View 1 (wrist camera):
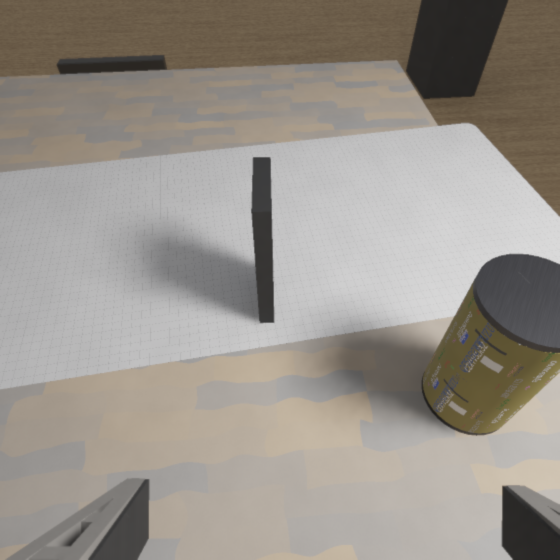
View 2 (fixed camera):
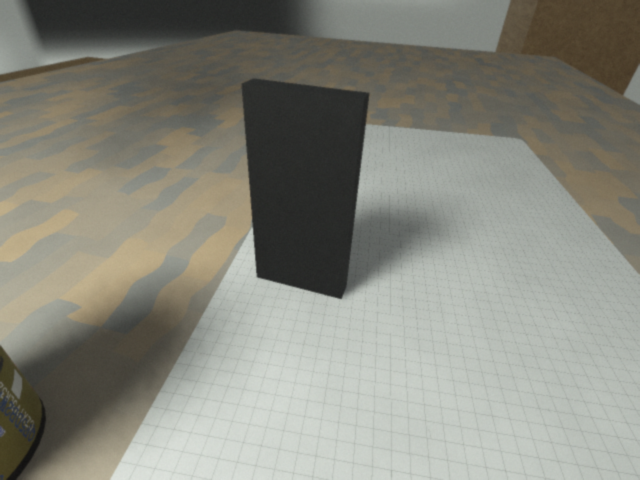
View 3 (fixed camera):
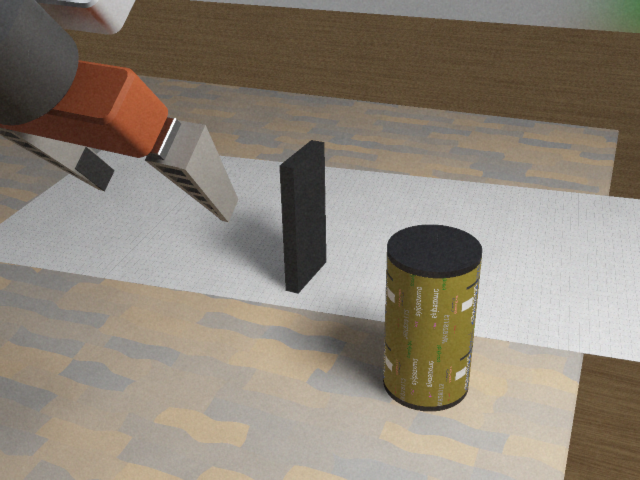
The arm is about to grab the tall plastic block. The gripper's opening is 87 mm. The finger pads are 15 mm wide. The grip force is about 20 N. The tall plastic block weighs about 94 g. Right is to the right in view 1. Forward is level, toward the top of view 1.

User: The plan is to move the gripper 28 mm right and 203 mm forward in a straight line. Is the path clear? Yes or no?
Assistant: Yes
